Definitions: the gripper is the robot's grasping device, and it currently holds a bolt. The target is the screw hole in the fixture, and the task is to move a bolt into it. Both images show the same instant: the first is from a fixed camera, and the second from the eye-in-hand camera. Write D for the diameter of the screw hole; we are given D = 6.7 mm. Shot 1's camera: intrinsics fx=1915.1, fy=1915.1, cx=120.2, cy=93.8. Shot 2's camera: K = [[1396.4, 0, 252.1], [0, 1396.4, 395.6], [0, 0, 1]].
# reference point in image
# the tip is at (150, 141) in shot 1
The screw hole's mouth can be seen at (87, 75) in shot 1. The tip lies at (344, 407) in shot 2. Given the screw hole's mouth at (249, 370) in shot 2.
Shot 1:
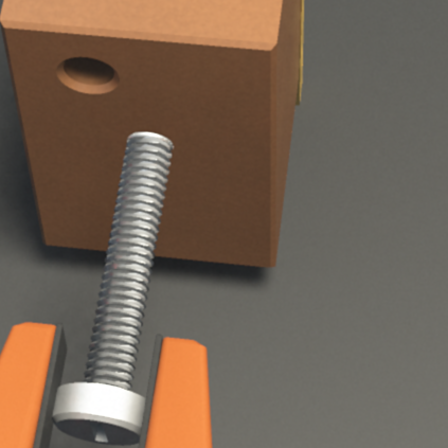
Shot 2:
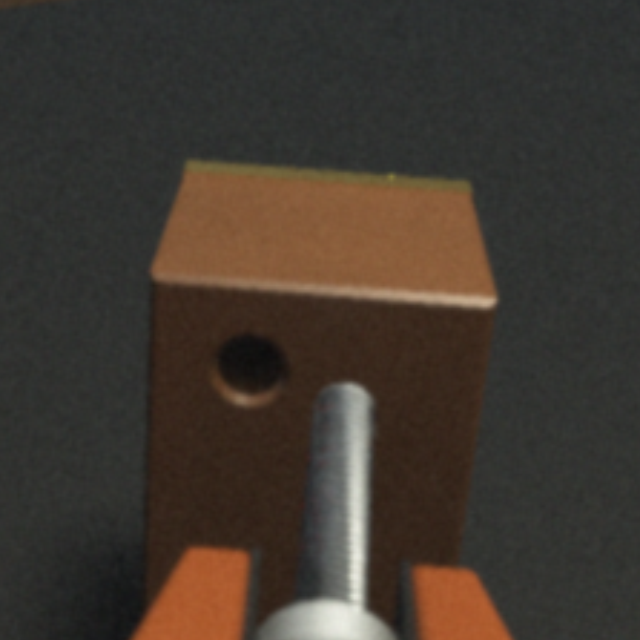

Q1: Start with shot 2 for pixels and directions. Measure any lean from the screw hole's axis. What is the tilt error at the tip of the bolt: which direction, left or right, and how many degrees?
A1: Right, 2°
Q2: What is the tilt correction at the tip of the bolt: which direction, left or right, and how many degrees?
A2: Left, 2°
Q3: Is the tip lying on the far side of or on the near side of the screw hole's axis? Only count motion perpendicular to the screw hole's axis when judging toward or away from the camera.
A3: near side
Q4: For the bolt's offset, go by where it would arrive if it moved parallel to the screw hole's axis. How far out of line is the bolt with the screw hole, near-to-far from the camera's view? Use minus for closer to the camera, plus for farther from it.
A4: -2 mm
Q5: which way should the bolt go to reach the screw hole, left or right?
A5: left
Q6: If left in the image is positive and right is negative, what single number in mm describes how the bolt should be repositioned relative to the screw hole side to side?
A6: +10 mm
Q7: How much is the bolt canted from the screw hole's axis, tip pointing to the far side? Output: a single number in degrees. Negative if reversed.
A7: -9
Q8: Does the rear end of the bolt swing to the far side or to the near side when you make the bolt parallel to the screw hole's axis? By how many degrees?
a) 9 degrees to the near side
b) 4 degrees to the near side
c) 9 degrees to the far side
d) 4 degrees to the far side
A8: a
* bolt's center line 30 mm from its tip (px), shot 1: (109, 370)
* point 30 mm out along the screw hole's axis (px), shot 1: (48, 279)
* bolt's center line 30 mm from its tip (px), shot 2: (328, 625)
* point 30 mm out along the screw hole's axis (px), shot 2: (227, 520)
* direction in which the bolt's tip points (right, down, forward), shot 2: [0.10, -0.56, 0.82]
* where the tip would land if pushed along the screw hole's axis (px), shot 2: (344, 363)
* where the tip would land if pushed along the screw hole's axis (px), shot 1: (161, 75)
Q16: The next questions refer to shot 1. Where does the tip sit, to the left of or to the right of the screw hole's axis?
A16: right
